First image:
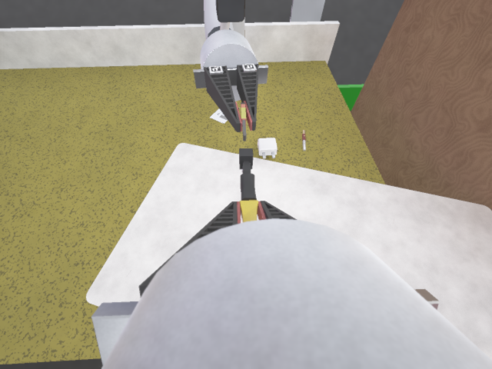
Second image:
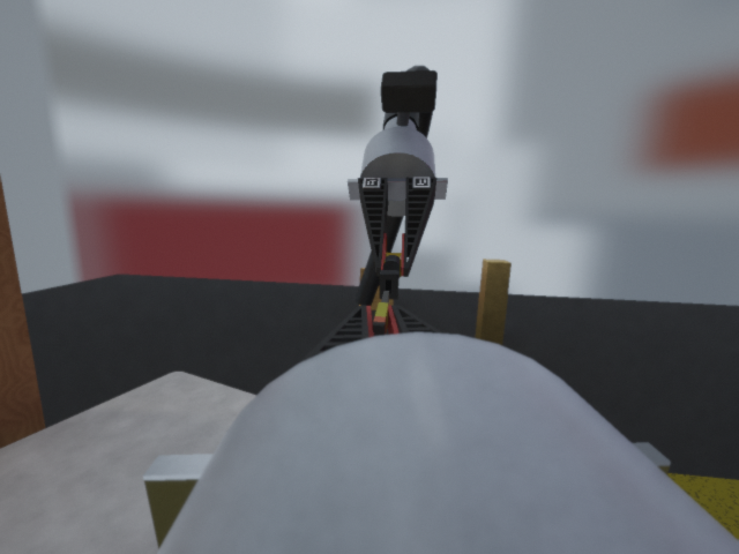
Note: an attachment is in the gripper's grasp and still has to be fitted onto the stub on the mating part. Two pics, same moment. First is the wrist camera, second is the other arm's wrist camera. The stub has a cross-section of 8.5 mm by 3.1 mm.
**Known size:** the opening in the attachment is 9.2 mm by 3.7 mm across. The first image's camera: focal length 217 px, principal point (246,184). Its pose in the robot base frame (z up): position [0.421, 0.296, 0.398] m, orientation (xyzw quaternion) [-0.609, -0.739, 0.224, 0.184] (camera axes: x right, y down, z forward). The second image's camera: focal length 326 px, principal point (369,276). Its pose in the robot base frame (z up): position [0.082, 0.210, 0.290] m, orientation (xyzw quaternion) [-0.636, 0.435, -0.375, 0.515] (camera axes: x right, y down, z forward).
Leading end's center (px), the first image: (245,154)
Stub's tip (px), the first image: (244,138)
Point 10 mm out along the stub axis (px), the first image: (245,145)
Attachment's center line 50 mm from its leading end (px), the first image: (248,199)
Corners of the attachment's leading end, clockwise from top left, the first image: (239,148), (252,147), (251,161), (239,161)
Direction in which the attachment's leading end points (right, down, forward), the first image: [-0.04, -0.80, 0.60]
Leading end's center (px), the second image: (388,286)
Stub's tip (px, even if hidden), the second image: (386,297)
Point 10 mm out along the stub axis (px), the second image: (387,292)
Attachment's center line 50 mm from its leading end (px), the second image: (392,270)
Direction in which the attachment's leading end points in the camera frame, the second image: [-0.11, 0.24, -0.96]
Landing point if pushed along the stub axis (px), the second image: (386,297)
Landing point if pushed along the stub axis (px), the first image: (244,138)
